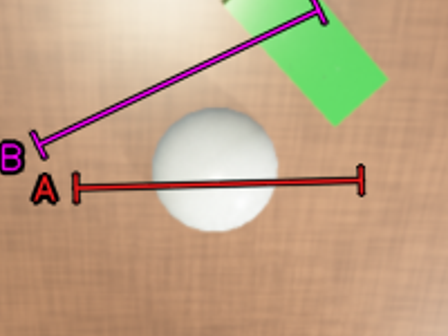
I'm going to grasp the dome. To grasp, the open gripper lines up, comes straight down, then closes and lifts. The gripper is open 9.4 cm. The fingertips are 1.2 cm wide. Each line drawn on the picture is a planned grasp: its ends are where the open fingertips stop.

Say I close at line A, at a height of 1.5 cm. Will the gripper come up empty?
Yes
